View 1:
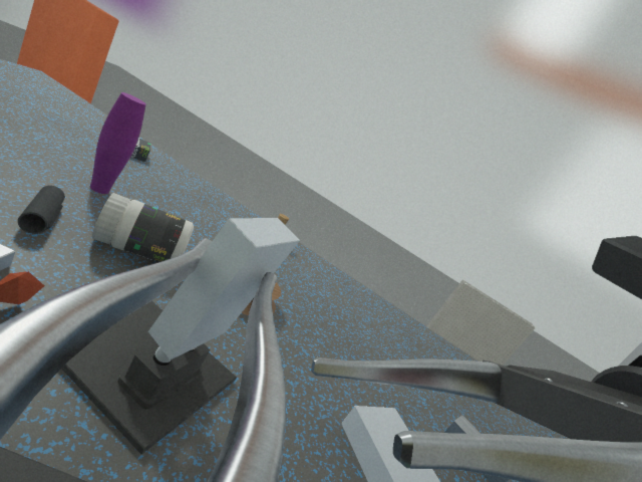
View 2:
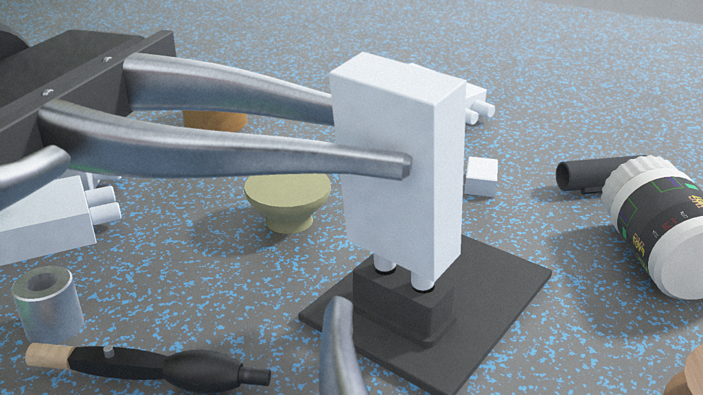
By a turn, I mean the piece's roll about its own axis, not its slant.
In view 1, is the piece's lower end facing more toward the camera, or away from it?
away
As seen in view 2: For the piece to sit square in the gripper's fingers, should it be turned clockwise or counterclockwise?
counterclockwise
